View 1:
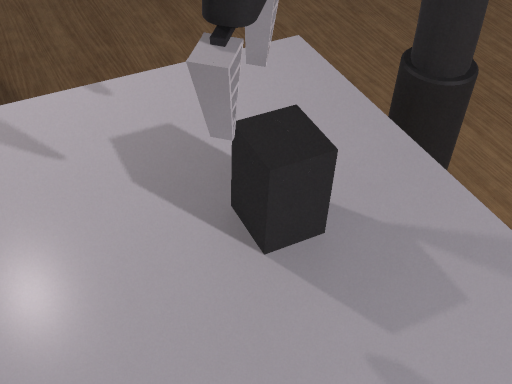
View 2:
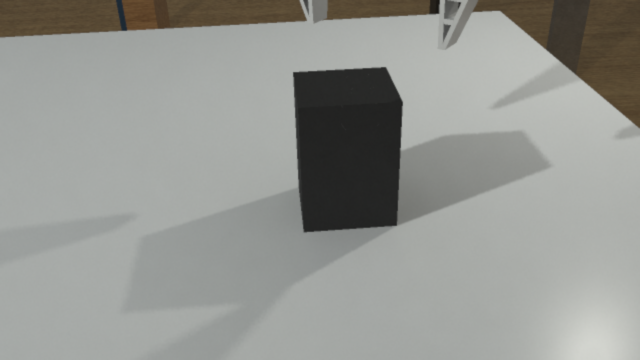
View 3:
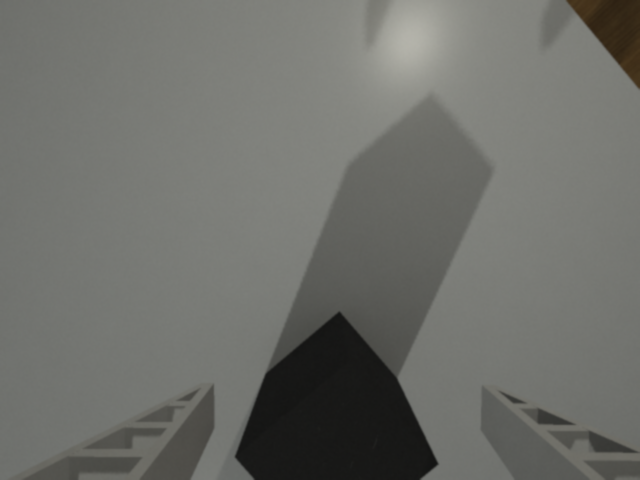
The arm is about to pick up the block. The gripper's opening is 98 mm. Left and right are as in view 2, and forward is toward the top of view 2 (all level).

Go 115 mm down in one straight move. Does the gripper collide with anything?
Yes.
